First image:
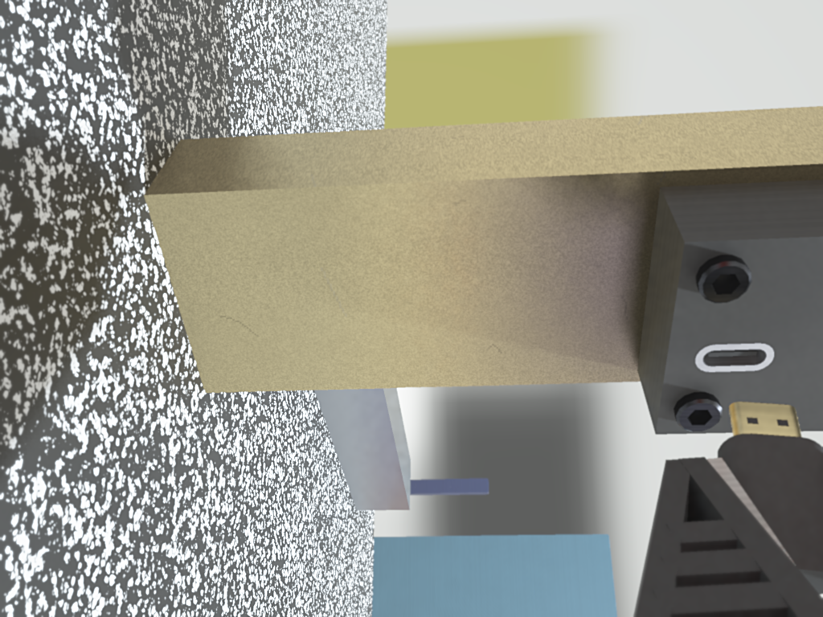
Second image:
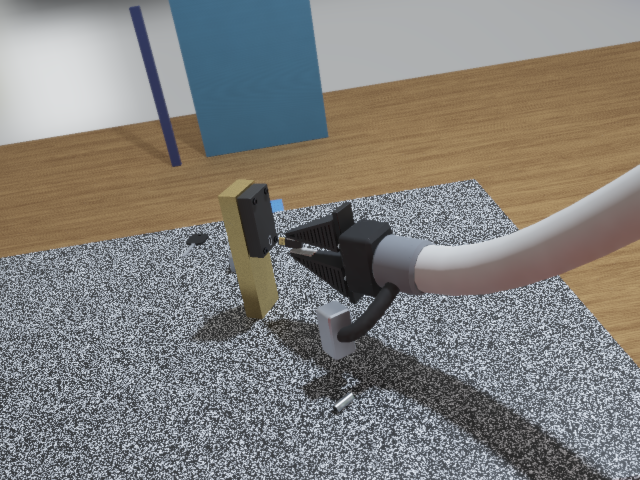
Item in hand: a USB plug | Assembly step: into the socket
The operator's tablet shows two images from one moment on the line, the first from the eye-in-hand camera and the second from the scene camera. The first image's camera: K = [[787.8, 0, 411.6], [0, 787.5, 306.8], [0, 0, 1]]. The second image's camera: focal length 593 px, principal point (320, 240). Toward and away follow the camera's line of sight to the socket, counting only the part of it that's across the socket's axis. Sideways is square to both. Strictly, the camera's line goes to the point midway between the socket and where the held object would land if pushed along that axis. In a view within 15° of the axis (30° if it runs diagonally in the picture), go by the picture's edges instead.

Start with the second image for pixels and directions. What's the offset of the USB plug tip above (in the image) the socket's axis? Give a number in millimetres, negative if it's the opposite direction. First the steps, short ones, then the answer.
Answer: Tip at (279, 240), socket at (270, 240)
Gap along the axis ≈ 10.4 mm
Pushed straight in, it lands at (270, 240)
Its miss has a component of 0.5 px up in the image
Scale that way ≈ 0.97 px/mm
Offset = 0.5 / 0.97 = 0.5 mm
Answer: 0.5
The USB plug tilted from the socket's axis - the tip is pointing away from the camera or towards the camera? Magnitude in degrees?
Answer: towards, 10°
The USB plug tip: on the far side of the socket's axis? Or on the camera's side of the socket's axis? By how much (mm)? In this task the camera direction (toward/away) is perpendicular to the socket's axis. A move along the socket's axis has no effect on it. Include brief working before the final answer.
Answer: The second image: tip at (279, 240), socket at (270, 240)
The first image: tip at (761, 407), socket at (734, 357)
Let g be the gap along the axis, d the offset away from the second image's camera, and s the offset downward in the second image
s ≈ -0.5 mm
In the second image it looks 9.0 mm out along the axis: 0.88 g + 0.47 d = 9.0
In the first image it looks 0.6 mm across the axis (right is positive): -0.84 d - 0.55 s = 0.6
Solving: g = 10.4 mm, d = -0.4 mm
Answer: camera's side, 0.4 mm
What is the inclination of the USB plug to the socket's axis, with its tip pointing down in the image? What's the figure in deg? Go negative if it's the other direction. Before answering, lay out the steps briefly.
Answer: Tip at (279, 240)
20 mm back along its center line: (298, 243)
If it were straight, that would be at (296, 242)
The difference has a component of 0.9 px down in the image
At about 0.99 px/mm, that's 0.9 / 0.99 = 0.9 mm
Its rear end leans asin(0.9 / 20) = 3° that way, so its tip points up in the image
Answer: -3
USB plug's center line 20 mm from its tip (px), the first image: (788, 543)
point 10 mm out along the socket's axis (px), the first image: (755, 406)
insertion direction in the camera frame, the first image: [0.04, -0.59, 0.80]
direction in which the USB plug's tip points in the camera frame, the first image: [0.16, -0.69, 0.71]
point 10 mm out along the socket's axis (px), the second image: (278, 241)
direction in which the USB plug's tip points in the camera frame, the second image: [-0.97, -0.12, 0.23]
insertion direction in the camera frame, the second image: [-0.92, -0.07, 0.39]
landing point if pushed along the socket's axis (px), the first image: (738, 357)
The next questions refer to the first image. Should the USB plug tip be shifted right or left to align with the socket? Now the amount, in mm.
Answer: left, 0.6 mm
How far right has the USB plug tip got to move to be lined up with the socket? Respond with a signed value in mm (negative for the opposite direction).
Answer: -0.6
